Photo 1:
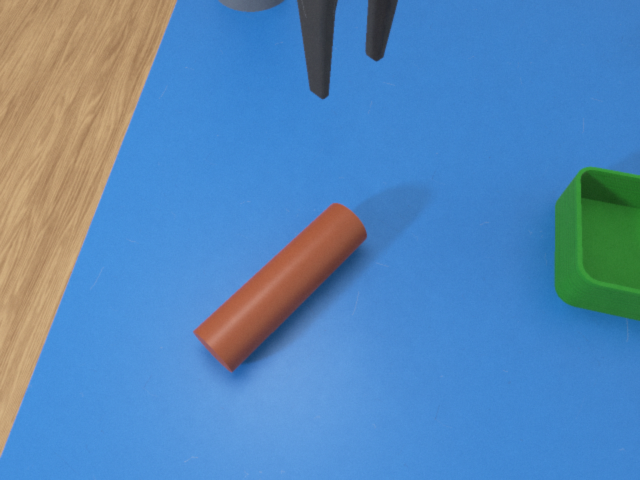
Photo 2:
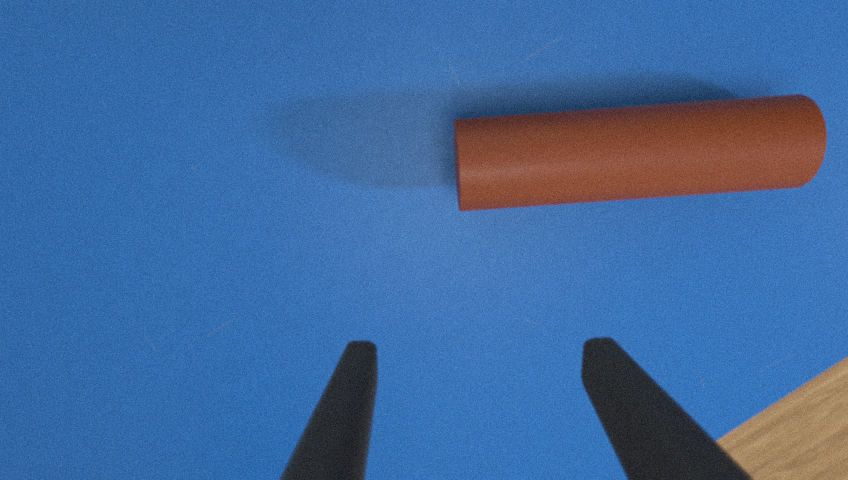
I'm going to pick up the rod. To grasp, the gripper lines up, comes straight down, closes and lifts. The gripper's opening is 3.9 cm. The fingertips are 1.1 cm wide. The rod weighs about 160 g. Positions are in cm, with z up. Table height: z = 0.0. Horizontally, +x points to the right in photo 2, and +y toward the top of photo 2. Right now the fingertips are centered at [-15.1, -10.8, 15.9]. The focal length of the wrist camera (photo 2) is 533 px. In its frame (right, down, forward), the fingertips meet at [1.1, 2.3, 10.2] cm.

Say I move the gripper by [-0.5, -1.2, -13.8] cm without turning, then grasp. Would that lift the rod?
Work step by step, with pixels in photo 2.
Open fingertips: [393, 227] and [481, 226]
Their height above the table: 2.0 cm
Way in: clear.
Between the pads: nothing. They close 0.2 cm to the side of it.
Answer: No

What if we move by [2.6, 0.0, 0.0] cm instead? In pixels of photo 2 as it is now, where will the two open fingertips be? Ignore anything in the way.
[514, 362] and [719, 360]

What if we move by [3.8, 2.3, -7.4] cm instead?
[516, 174] and [642, 172]
